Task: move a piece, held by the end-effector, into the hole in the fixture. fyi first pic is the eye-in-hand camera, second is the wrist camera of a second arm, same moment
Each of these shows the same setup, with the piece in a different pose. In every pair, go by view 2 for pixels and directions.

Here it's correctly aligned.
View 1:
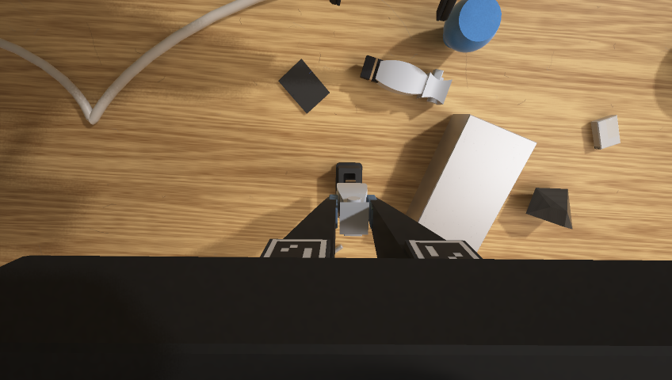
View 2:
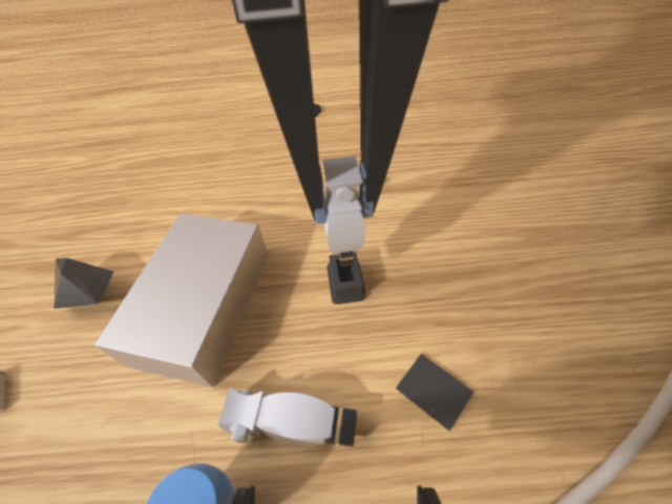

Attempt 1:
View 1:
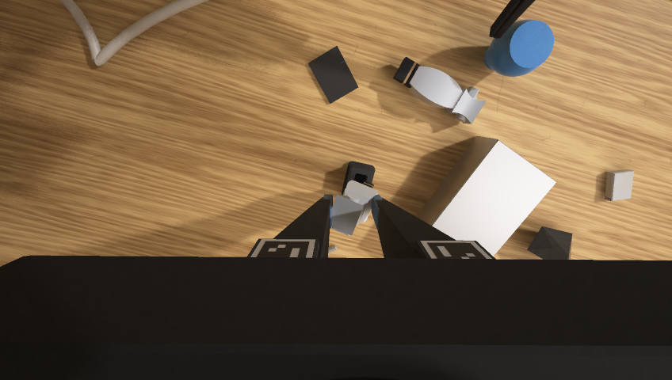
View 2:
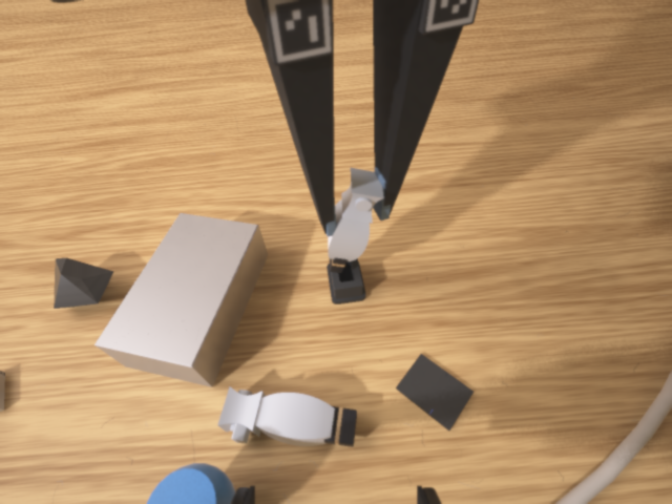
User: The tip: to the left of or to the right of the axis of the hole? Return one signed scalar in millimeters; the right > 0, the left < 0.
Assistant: -5.7
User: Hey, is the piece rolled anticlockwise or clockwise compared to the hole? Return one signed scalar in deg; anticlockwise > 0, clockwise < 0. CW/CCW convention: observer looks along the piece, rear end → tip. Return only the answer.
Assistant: -8
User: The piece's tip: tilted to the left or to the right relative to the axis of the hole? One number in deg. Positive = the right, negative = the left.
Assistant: -16
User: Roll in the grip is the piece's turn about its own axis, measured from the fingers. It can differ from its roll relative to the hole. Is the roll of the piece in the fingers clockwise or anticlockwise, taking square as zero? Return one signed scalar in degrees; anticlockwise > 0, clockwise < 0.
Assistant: -20
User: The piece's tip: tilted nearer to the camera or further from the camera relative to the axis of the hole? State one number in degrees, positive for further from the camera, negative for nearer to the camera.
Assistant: -2
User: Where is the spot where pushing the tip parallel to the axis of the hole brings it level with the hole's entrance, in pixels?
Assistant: (335, 267)

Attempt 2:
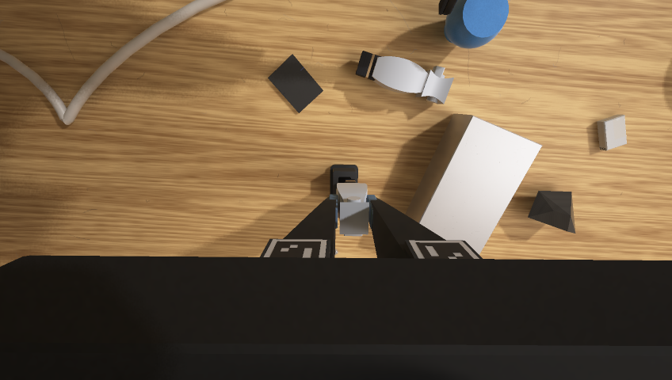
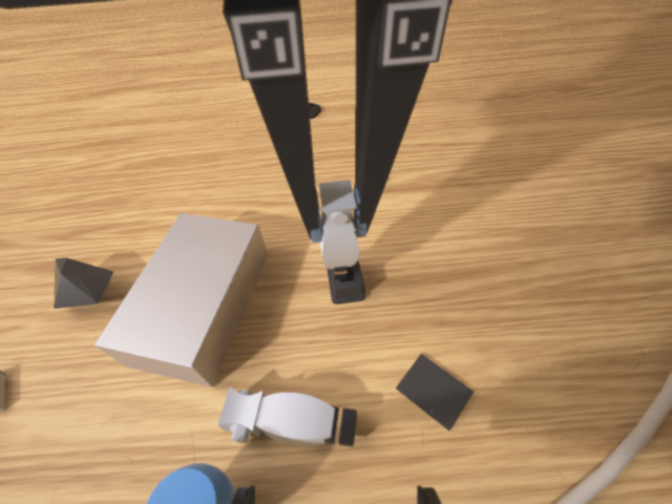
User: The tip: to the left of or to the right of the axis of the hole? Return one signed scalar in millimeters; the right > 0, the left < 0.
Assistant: -3.8
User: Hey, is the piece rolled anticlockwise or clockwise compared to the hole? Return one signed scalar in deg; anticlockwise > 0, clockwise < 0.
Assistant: 0
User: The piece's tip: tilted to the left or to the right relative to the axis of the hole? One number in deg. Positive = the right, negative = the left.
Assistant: -1
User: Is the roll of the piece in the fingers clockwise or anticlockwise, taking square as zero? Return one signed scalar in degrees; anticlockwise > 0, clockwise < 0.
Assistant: 0
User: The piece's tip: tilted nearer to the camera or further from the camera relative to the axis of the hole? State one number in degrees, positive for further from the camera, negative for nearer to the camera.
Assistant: 2
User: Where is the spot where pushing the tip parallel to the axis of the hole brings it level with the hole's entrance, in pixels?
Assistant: (339, 270)

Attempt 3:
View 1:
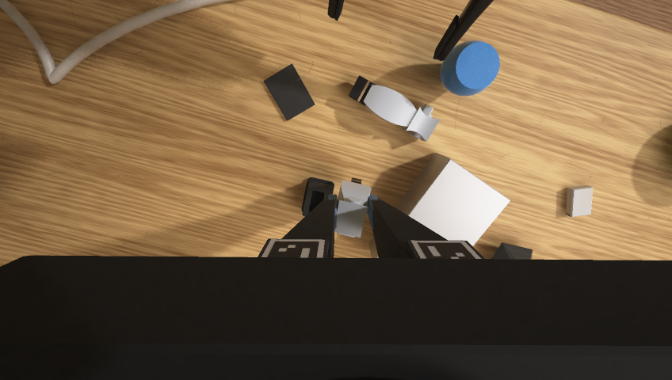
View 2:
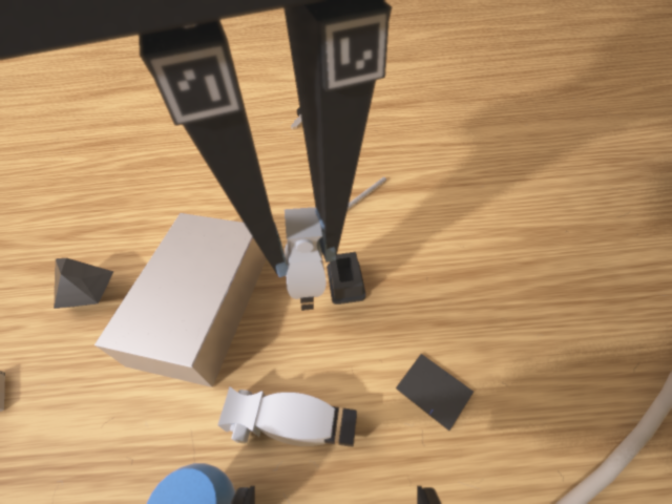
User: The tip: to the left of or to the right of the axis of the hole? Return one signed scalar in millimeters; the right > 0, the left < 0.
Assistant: -24.7
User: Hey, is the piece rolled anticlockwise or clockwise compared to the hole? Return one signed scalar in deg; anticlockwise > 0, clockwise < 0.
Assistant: 0
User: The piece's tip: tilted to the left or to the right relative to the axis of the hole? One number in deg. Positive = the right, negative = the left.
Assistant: -5
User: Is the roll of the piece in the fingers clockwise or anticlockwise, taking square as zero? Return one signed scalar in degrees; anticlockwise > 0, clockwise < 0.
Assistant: -12
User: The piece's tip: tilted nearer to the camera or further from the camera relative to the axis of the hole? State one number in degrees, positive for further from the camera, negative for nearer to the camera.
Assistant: -2
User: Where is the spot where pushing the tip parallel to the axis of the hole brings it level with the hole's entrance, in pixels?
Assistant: (306, 299)

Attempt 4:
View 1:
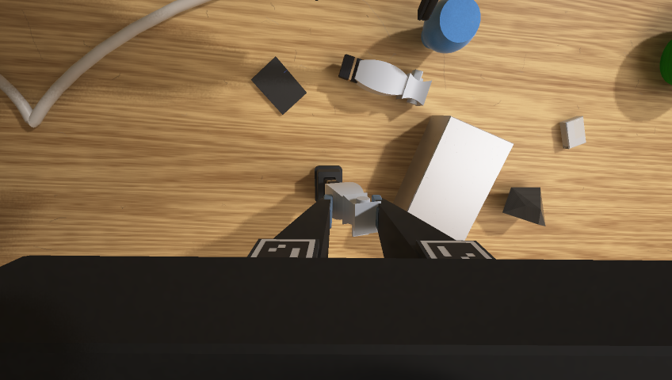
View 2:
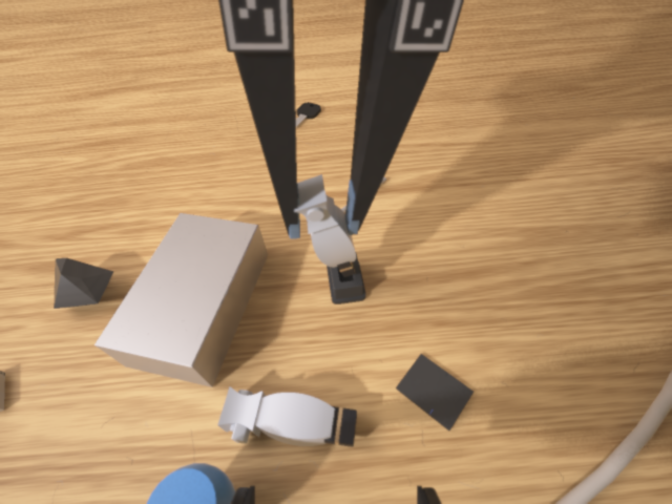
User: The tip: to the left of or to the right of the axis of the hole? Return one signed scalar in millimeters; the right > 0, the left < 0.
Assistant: 1.6
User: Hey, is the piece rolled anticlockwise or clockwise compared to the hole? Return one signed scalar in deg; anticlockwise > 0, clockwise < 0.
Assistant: 0
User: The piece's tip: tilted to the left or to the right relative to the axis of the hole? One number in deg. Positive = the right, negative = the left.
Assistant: 15
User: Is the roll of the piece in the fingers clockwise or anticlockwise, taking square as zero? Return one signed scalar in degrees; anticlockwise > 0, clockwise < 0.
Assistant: 0
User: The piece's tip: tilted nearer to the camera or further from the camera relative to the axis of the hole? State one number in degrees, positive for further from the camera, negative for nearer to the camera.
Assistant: 1
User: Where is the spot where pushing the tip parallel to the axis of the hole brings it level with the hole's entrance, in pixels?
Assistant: (348, 271)
